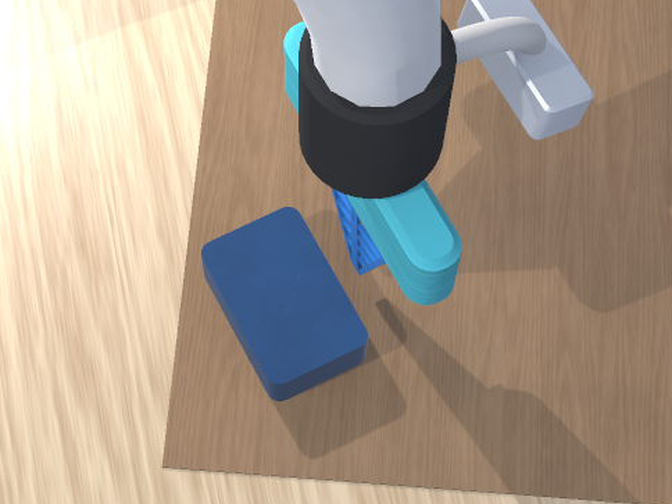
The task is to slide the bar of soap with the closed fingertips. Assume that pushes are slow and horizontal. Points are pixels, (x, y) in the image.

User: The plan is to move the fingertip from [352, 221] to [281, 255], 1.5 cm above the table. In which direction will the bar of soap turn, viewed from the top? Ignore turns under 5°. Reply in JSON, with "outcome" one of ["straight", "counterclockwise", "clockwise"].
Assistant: {"outcome": "counterclockwise"}
